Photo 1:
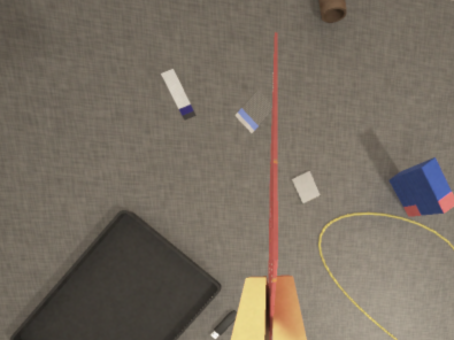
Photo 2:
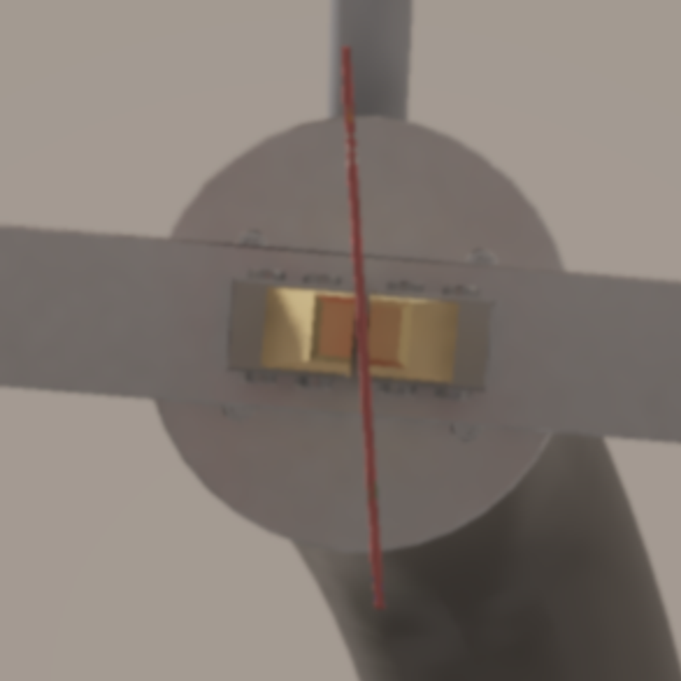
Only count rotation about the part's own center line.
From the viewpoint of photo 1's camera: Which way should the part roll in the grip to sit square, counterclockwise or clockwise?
Counterclockwise
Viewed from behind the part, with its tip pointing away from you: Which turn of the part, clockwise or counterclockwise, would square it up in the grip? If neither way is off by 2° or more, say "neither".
Counterclockwise
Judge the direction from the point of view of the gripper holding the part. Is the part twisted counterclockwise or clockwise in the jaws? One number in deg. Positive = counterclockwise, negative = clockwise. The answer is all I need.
-8
